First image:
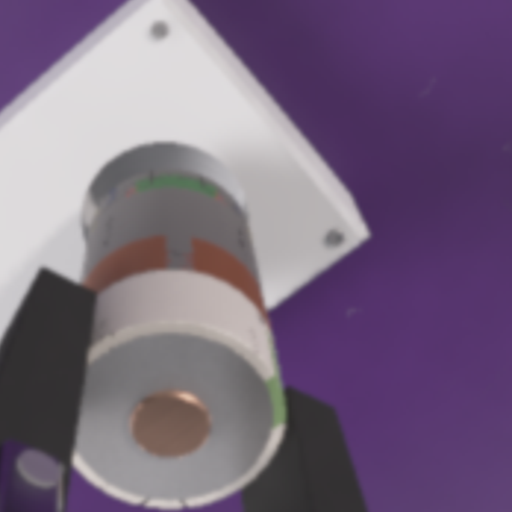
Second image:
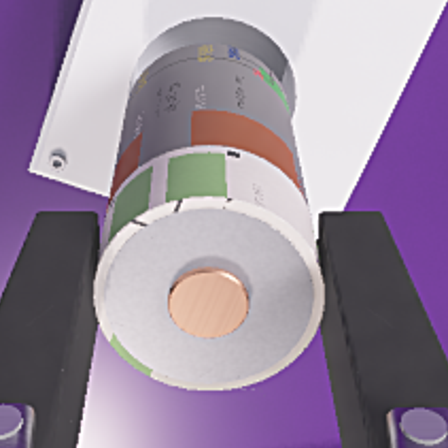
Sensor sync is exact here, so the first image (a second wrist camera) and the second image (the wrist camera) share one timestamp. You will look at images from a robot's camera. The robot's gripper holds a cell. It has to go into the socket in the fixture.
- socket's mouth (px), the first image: (164, 221)
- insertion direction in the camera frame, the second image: [0.04, -0.42, 0.91]
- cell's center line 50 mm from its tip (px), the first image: (170, 380)
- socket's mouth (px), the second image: (212, 97)

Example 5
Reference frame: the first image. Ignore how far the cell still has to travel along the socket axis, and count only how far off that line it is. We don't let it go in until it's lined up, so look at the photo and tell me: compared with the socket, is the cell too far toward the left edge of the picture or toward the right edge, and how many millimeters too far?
Toward the right edge, 1 mm

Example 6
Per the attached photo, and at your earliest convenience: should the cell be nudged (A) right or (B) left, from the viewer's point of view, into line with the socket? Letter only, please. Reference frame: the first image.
B
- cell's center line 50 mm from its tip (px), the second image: (208, 257)
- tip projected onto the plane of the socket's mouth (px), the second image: (206, 97)
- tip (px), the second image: (207, 120)
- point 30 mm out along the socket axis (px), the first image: (164, 285)
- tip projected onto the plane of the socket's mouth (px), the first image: (169, 223)

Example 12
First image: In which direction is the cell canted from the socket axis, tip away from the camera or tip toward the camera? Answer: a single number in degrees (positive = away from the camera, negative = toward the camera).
0.1

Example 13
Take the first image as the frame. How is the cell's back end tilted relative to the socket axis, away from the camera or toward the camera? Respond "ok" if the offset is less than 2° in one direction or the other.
ok

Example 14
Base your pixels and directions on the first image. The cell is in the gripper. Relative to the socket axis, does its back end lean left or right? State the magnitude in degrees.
right, 0.1°

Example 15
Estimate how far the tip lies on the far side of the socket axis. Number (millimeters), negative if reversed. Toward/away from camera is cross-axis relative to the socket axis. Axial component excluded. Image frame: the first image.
0

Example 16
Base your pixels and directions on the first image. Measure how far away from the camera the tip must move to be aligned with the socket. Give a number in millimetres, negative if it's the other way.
0
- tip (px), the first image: (169, 245)
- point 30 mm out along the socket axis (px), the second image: (213, 162)
